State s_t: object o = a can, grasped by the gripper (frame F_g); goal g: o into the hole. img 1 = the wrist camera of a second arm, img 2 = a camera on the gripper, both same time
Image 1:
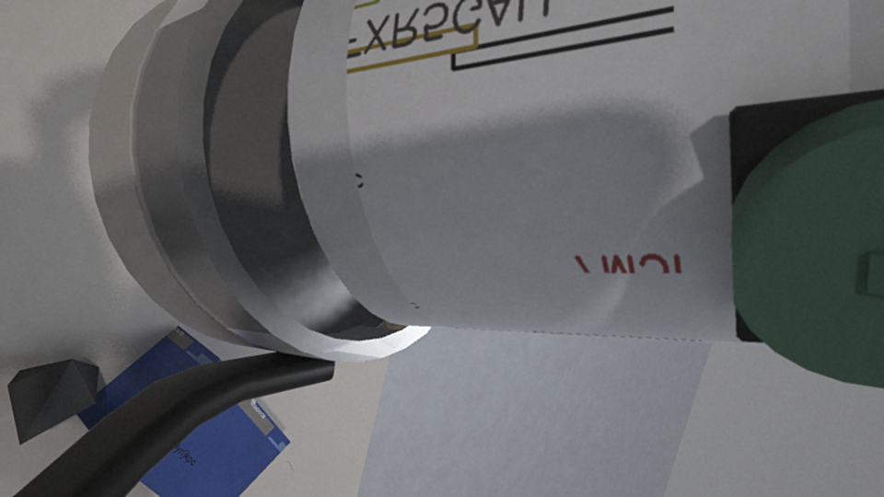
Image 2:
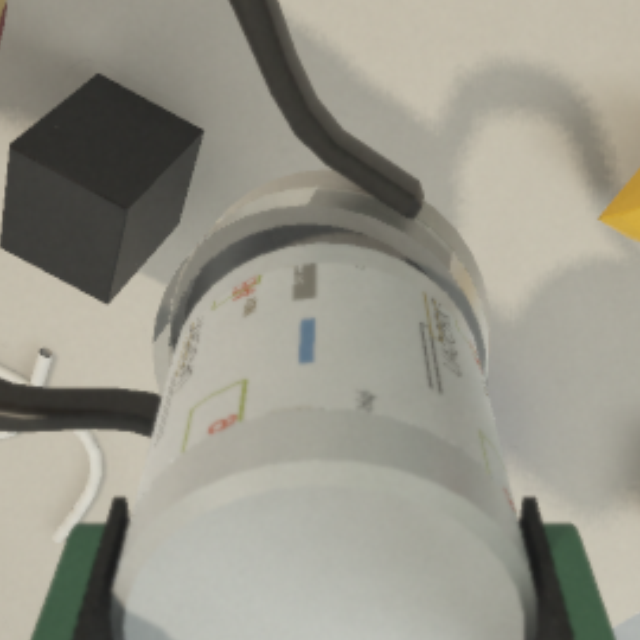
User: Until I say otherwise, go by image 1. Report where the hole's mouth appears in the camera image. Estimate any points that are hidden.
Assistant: (373, 157)
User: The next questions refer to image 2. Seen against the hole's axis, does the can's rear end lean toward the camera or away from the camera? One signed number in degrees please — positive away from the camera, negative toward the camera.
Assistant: 1
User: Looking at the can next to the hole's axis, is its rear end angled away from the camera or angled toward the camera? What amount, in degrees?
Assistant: 1 degree away
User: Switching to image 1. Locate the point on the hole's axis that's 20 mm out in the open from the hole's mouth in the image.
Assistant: (481, 142)
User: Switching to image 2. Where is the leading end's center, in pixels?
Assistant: (326, 385)
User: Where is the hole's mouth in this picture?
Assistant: (316, 375)
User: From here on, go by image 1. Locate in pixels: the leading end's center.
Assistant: (405, 143)
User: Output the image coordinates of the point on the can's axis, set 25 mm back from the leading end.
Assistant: (567, 124)
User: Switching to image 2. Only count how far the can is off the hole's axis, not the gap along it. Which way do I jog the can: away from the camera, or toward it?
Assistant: away
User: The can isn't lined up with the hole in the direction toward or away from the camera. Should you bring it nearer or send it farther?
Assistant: Farther
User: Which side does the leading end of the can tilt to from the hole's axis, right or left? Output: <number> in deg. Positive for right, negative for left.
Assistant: -10
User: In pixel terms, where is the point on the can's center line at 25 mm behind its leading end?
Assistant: (325, 464)
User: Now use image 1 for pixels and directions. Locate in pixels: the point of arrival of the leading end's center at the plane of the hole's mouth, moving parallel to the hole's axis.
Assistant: (381, 146)
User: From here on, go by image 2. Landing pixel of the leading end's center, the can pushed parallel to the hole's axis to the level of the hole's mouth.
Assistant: (330, 373)
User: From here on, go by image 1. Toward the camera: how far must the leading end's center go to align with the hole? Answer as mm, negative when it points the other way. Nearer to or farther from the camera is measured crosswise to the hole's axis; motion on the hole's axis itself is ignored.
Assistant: 2
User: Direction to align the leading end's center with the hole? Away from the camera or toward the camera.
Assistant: Toward
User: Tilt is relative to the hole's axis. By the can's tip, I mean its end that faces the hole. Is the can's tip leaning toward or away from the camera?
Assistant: It's leaning toward the camera.
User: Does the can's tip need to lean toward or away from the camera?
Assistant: It needs to lean away from the camera.
